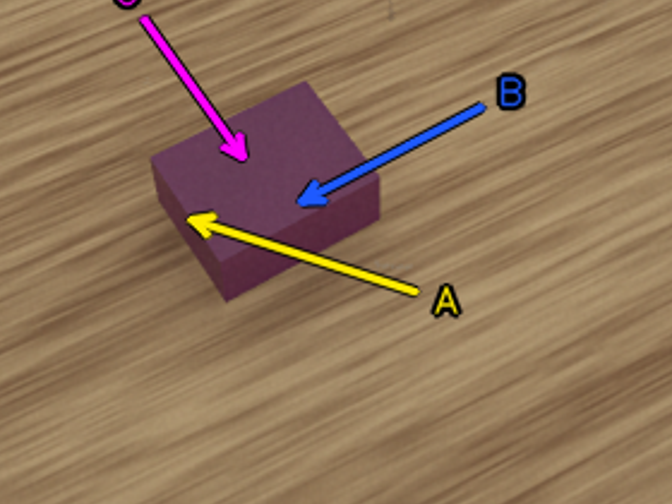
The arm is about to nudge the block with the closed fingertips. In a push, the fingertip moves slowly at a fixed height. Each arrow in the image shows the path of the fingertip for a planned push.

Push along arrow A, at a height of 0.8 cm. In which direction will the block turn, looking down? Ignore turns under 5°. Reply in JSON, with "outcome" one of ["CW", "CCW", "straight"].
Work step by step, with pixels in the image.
The push goes from [415, 291] to [191, 219].
In the image, it goes mostly left.
The center of mass is at [266, 189].
The push's line passes below the center of mass.
Pushing left, below the center of mass, turns it clockwise.
Answer: {"outcome": "CW"}
